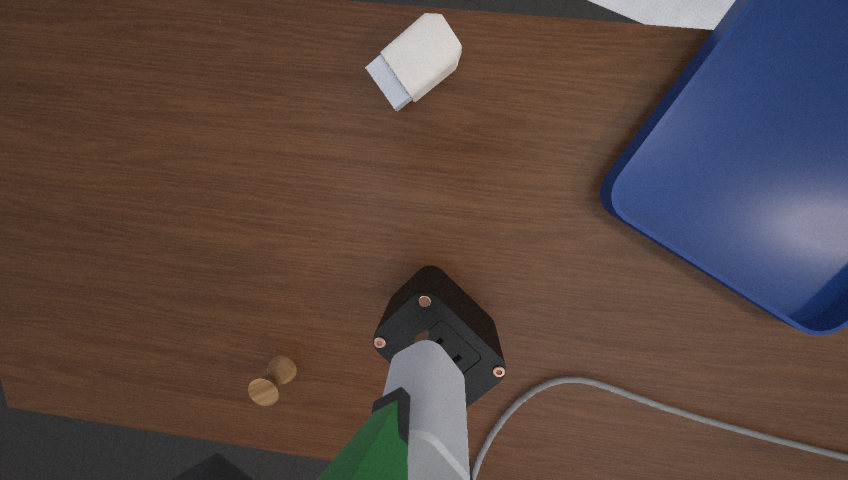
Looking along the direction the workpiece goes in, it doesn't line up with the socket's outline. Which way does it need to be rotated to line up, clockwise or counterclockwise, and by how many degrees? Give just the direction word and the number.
counterclockwise 11

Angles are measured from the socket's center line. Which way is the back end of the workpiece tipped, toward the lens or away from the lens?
Away from the lens

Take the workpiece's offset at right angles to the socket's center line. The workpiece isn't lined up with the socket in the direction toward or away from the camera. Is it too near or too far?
Too near

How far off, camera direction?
13.7 mm too close to the camera.

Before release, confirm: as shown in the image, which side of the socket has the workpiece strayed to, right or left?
Left

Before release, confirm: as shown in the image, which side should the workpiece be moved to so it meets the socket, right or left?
Right

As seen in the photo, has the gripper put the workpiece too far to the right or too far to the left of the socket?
It has put it too far to the left.
